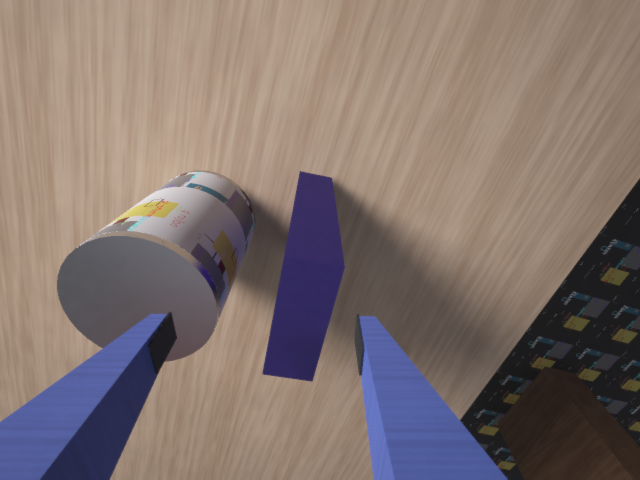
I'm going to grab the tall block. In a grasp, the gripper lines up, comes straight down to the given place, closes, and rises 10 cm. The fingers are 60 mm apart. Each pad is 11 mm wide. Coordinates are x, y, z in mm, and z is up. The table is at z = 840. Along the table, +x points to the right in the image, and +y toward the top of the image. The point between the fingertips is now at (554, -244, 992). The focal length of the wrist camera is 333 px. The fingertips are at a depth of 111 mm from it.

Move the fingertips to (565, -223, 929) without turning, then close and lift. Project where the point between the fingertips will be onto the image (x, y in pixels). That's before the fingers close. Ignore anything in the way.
(302, 200)

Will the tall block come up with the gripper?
No.

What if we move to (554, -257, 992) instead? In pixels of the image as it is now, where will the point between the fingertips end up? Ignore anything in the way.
(267, 354)

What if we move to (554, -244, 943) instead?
(280, 253)

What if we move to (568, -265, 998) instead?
(307, 382)

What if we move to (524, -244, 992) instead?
(173, 324)

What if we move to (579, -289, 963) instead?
(333, 357)

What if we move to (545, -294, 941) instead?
(268, 333)

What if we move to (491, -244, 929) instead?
(156, 240)

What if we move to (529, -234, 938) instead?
(225, 228)
